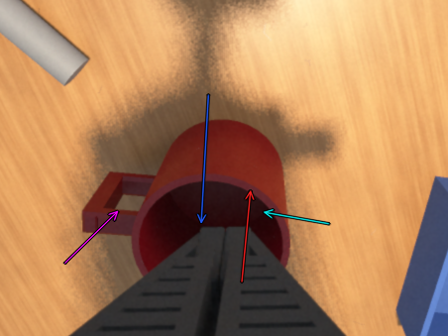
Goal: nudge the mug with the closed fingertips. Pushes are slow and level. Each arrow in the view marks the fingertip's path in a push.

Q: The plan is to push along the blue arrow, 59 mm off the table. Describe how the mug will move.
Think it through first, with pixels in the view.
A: The push goes from [208, 94] to [201, 222].
In the view, it goes mostly down.
The center of mass is at [208, 201]. Projected to the push's height, it's at [204, 220].
The push's line passes through the center of mass.
Pushing down, through the center of mass, slides it with almost no turn.
Answer: It slides along with almost no turn.
